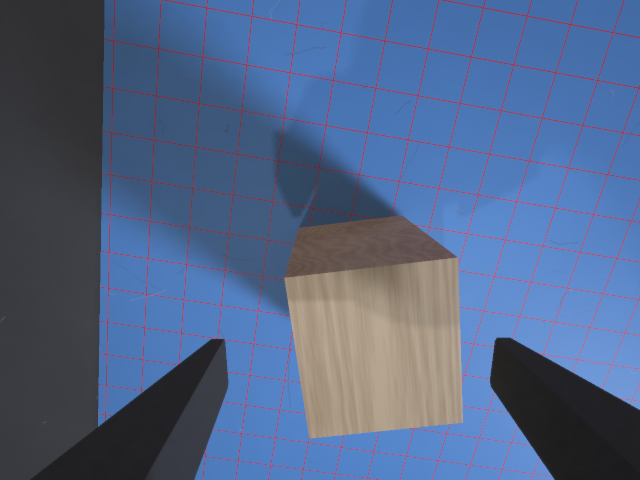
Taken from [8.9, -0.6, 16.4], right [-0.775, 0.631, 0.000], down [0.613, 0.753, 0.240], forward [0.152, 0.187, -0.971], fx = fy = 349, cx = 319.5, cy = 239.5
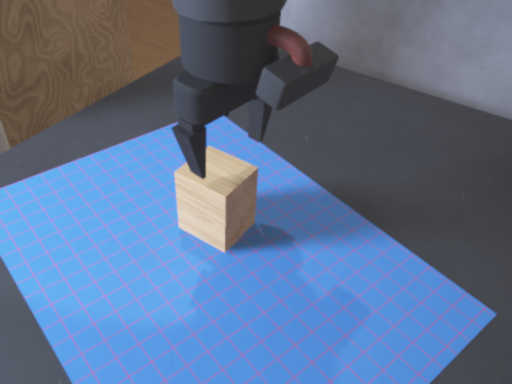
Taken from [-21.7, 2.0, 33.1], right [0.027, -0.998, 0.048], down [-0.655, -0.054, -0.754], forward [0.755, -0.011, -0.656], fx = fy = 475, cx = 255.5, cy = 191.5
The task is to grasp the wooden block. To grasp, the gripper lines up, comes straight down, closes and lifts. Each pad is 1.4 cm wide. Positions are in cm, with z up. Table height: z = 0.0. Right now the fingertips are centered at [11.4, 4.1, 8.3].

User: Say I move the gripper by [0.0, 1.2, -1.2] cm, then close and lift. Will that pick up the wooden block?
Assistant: No.

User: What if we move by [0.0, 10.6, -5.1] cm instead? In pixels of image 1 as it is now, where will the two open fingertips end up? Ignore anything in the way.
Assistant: [413, 456] and [563, 455]

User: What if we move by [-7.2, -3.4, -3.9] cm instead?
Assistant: [350, 92] and [567, 90]

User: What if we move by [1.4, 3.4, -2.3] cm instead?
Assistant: [282, 412] and [479, 411]

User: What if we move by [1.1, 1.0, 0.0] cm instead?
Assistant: [224, 410] and [479, 408]

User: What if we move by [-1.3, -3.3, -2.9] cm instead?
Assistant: [210, 214] and [428, 212]

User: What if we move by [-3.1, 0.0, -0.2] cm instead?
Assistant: [320, 287] and [593, 286]

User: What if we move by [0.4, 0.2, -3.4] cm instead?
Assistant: [247, 318] and [440, 317]

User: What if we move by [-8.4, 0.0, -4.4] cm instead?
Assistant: [436, 153] and [635, 152]
